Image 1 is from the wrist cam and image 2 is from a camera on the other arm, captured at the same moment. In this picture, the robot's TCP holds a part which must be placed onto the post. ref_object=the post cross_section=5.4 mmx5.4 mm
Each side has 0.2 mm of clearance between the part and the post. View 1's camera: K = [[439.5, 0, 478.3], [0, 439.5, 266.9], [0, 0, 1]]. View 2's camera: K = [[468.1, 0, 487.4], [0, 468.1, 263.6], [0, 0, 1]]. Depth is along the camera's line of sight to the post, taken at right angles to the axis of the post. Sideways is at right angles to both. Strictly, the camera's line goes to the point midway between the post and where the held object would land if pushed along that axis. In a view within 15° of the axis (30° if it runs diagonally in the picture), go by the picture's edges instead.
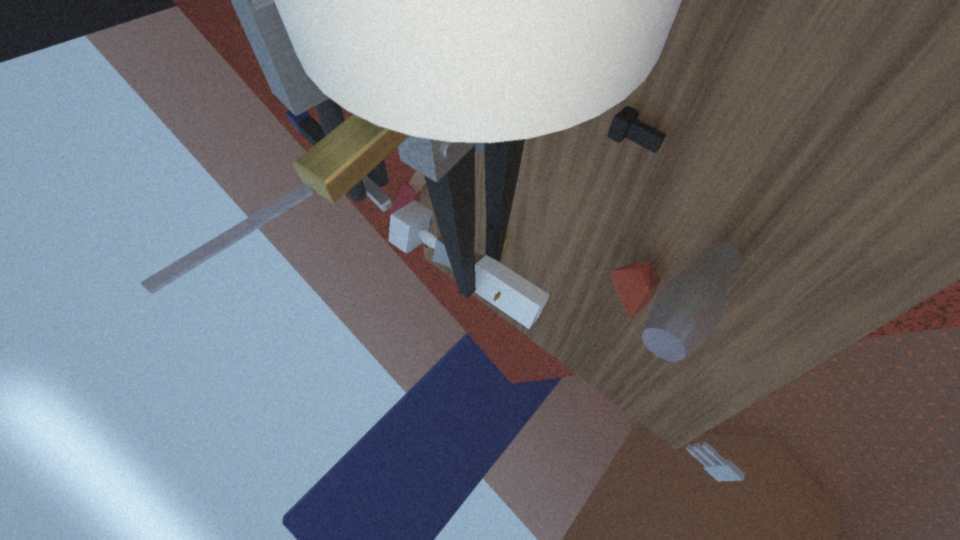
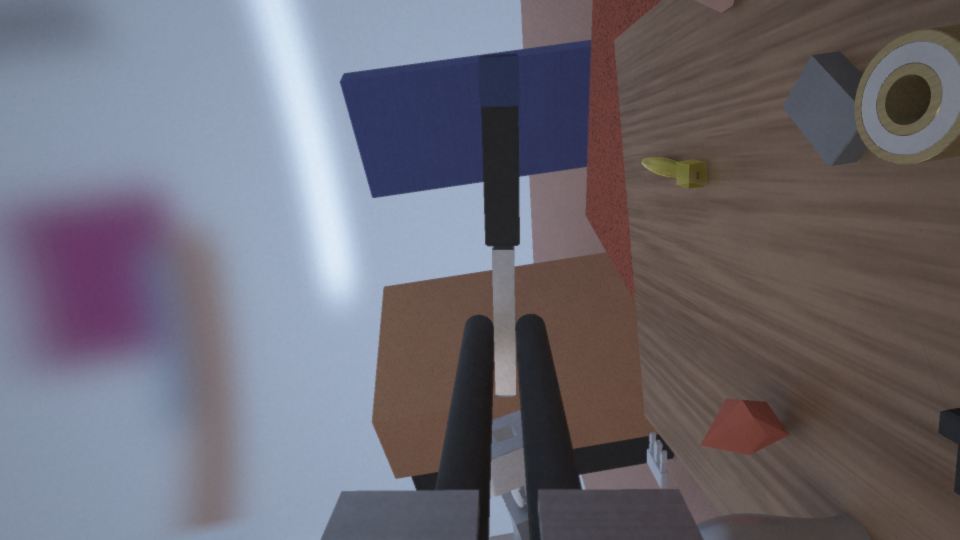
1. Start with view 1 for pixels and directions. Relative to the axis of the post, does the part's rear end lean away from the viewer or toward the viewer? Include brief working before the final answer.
Leading end at (401, 220)
50 mm back along its center line: (488, 278)
If it were straight, that would be at (474, 293)
The difference has a component of 1.9 px away from the viewer
At about 0.75 px/mm, that's 1.9 / 0.75 = 2.5 mm
Its rear end leans asin(2.5 / 50) = 3° that way, so its leading end points toward the viewer
=> away
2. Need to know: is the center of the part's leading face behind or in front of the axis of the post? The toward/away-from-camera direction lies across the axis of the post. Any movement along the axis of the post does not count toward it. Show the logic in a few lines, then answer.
View 1: leading end at (401, 220), post at (388, 206)
View 2: leading end at (504, 433), post at (506, 393)
Let g be the gap along the axis, d the offset away from view 1's camera, and s the offset downward in view 1
s ≈ 0.3 mm
In view 1 it looks 8.7 mm out along the axis: 0.83 g + 0.56 d = 8.7
In view 2 it looks 10.5 mm out along the axis: 0.87 g - 0.47 d - 0.16 s = 10.5
Solving: g = 11.4 mm, d = -1.4 mm
=> in front
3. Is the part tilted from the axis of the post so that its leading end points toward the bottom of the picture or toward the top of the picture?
down
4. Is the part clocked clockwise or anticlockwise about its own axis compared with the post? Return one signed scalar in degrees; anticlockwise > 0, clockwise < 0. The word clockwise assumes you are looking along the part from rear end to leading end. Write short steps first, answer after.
Across its leading end, its midline runs from (389, 228) to (413, 213)
Matched to the post, that would run from (389, 232) to (413, 208)
So it's rolled about 21° clockwise
=> -21
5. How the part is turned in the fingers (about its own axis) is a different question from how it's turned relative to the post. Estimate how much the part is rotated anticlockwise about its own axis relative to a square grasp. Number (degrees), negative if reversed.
-21
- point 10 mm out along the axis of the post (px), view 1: (401, 219)
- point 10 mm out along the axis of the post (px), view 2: (506, 426)
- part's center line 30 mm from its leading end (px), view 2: (525, 523)
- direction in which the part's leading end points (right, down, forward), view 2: [-0.21, -0.95, -0.23]
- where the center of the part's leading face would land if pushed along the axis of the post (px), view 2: (503, 395)
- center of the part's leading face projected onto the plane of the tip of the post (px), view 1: (386, 205)
